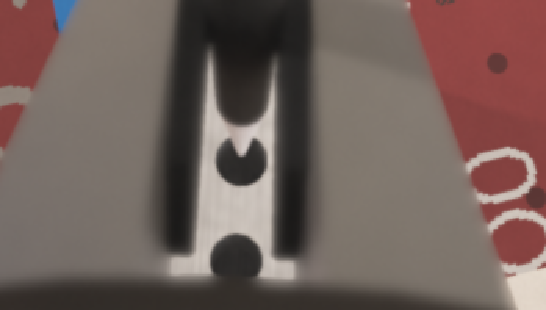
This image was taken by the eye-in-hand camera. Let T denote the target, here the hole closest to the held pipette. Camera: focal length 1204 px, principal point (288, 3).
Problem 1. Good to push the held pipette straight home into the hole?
Yes. It's lined up and straight, so slide it straight in.
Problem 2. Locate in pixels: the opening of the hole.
(241, 160)
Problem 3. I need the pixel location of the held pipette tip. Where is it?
(241, 152)
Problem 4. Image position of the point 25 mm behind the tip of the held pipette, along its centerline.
(241, 128)
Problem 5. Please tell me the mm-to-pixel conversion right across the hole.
6.2
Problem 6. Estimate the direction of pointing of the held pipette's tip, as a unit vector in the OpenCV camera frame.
[-0.04, 0.25, 0.97]
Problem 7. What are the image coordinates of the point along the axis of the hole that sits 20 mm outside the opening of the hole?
(242, 143)
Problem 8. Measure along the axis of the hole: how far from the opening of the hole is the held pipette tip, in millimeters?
Can't tell exactly from nearly end-on: roughly 0 to 15 mm. A side view would help.
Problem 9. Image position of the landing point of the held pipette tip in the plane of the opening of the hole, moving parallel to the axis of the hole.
(240, 156)
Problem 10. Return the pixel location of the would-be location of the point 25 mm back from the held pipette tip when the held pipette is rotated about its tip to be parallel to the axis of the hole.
(242, 128)
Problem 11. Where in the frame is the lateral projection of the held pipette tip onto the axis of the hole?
(241, 155)
